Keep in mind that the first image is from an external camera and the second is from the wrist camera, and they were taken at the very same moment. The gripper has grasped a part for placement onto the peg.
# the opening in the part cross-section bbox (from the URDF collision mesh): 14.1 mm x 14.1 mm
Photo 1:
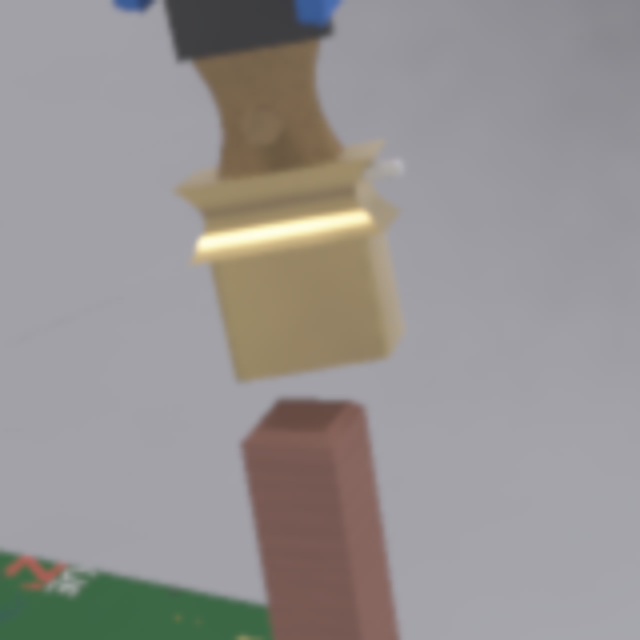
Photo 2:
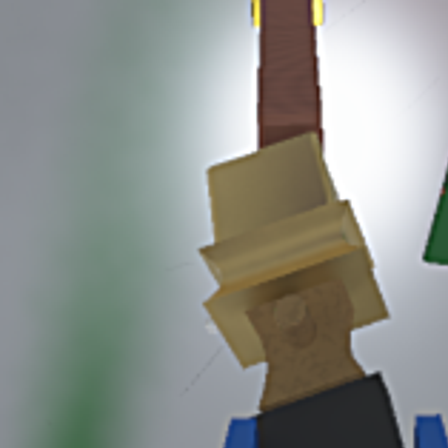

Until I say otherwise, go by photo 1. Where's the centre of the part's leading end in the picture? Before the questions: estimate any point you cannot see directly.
(322, 357)
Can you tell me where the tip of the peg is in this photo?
(301, 414)
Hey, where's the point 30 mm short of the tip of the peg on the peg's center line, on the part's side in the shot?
(268, 201)
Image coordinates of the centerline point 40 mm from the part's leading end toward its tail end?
(257, 52)
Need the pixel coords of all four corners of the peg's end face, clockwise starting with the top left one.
(279, 397), (350, 400), (324, 432), (252, 429)
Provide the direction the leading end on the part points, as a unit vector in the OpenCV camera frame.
[0.16, 0.93, 0.33]
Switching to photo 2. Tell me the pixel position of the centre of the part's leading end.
(275, 183)
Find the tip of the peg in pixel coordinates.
(291, 147)
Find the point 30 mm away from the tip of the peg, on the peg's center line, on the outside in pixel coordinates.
(294, 262)
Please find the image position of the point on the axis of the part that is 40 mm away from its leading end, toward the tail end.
(319, 401)
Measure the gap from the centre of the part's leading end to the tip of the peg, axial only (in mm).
7 mm
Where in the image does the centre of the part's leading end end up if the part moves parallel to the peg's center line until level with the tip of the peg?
(275, 159)
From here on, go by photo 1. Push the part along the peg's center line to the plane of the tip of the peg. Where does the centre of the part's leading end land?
(330, 407)
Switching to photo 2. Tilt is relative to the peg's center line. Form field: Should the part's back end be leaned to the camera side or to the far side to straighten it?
The back end should be leaned 12° to the camera side.
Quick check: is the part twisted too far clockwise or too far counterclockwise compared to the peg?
counterclockwise
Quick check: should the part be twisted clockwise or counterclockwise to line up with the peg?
clockwise
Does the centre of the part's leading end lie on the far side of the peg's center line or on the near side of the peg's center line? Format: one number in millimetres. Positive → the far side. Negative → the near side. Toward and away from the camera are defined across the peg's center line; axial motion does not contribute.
+3
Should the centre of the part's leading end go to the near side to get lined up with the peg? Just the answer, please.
Yes
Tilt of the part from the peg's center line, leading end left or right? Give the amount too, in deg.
Left, 9°
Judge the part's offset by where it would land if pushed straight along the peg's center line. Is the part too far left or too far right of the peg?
left
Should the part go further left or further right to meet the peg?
right
